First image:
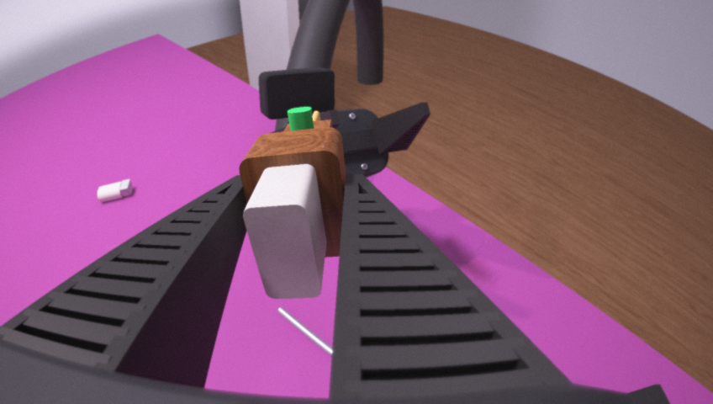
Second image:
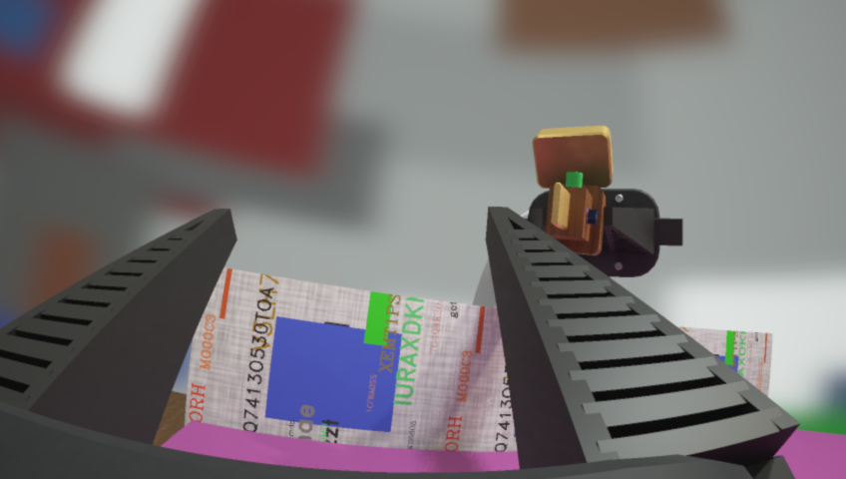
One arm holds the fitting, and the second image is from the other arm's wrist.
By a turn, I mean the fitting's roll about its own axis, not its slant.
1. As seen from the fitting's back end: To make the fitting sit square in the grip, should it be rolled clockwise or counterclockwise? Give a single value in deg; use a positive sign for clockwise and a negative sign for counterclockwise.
5
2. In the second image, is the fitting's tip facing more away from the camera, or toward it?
Toward
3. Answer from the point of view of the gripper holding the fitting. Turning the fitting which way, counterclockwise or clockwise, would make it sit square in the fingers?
Clockwise
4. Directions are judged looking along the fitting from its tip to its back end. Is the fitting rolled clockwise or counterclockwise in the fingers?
Clockwise
